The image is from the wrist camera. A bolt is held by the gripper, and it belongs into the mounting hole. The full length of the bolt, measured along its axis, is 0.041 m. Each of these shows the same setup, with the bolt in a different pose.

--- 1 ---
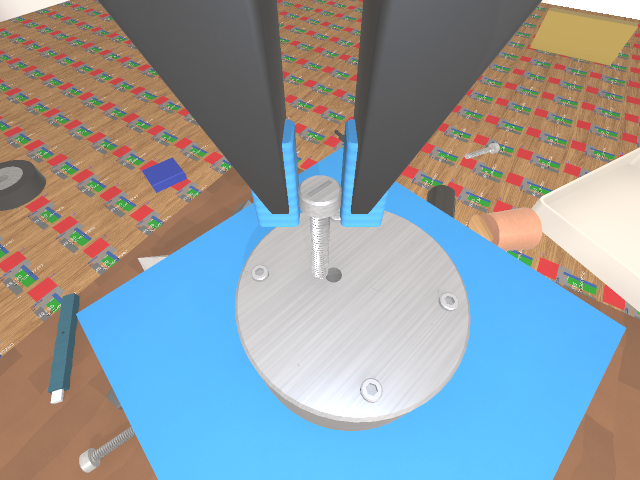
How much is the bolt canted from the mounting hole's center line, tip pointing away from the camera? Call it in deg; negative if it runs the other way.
-2
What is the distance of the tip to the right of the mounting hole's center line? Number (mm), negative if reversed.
-5
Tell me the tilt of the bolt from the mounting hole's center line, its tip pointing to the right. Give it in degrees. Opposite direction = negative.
0

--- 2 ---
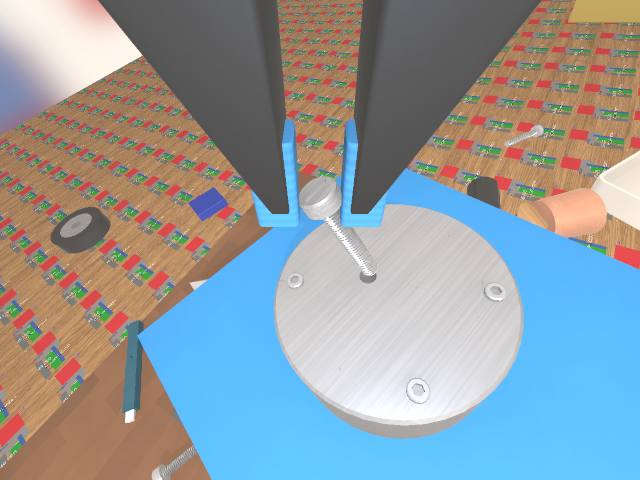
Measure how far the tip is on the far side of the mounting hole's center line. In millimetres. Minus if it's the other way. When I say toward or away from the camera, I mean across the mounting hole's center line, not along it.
0
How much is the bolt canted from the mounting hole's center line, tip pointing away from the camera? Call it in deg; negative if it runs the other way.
-1
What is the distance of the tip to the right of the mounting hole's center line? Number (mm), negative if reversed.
1
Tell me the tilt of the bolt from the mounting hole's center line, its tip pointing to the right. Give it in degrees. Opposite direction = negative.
17

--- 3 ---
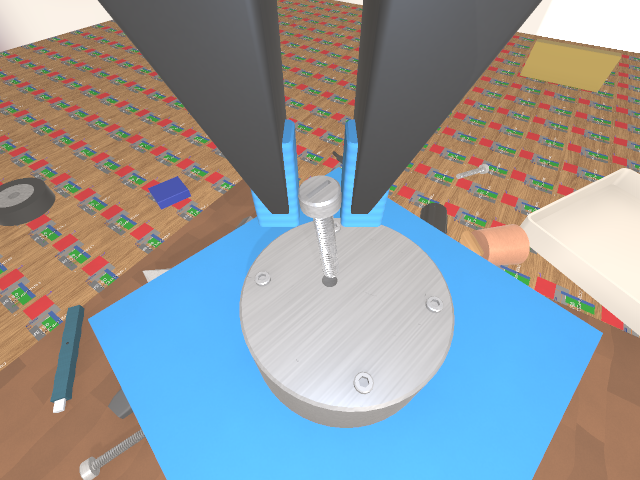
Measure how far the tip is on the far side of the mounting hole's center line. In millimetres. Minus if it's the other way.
-4
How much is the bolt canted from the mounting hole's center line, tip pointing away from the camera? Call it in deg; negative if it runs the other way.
3
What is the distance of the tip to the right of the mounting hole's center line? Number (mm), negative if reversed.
0
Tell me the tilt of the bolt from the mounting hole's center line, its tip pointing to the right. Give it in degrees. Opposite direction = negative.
6

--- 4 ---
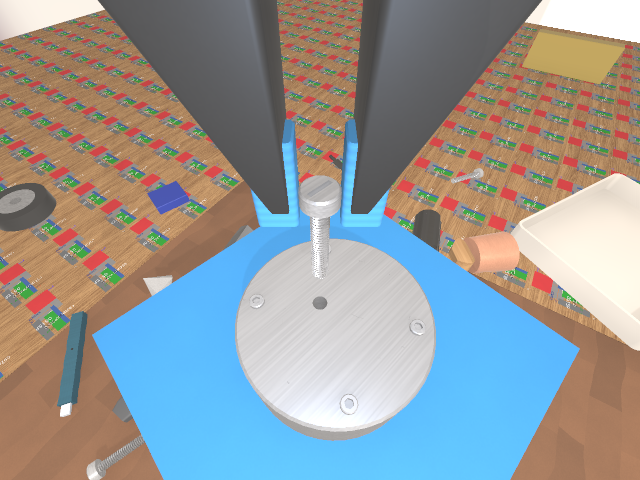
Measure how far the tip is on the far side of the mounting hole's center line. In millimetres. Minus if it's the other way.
0
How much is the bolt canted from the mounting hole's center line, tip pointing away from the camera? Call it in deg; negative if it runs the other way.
0
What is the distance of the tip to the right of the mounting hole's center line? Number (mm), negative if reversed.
0
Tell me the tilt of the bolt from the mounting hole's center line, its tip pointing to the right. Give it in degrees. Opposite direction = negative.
0

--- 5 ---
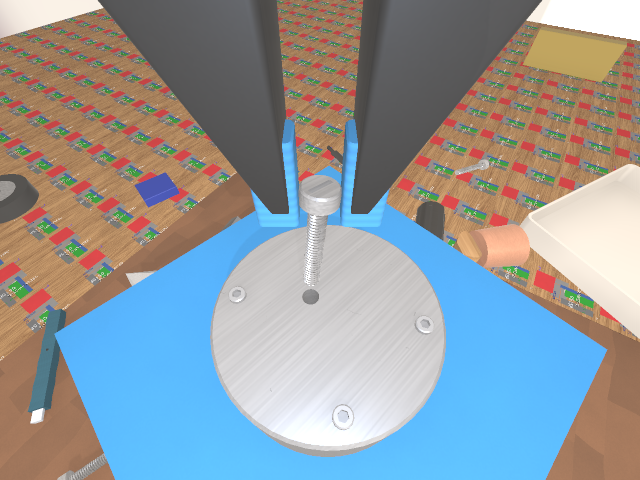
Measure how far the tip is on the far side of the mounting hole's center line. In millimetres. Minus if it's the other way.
3
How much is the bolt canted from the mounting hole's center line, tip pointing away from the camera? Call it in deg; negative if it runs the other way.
-5
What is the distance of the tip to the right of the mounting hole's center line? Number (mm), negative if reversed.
0
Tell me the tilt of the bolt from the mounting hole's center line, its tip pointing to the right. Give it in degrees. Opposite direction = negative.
-5

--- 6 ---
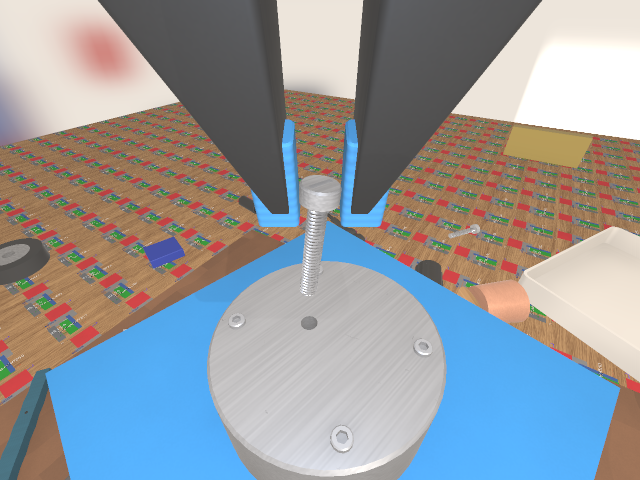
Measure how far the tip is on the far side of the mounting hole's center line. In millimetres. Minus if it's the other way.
1
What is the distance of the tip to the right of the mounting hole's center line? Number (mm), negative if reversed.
0
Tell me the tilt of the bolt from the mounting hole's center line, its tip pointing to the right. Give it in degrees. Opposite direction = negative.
-6

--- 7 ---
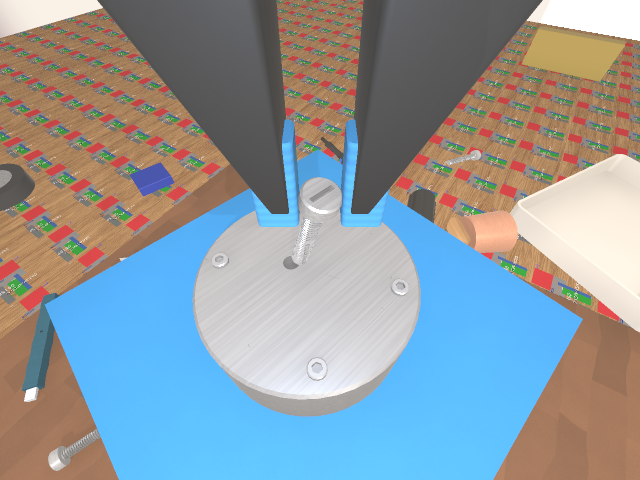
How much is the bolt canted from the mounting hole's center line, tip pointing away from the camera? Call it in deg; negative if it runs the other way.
12
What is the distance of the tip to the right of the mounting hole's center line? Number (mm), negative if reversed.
3
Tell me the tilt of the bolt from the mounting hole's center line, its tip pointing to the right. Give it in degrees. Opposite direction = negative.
-10

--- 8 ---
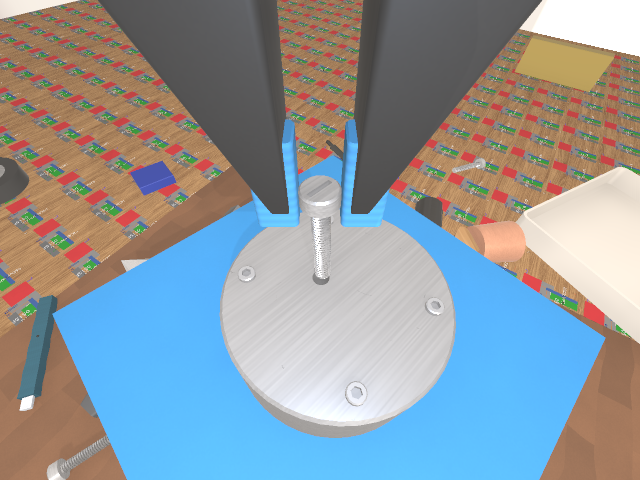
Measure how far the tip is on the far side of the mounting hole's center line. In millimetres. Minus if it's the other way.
1
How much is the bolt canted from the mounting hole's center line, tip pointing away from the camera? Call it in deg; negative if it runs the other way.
0
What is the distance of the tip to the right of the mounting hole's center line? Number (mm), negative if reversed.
1
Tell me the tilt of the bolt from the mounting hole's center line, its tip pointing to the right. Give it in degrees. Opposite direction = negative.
4
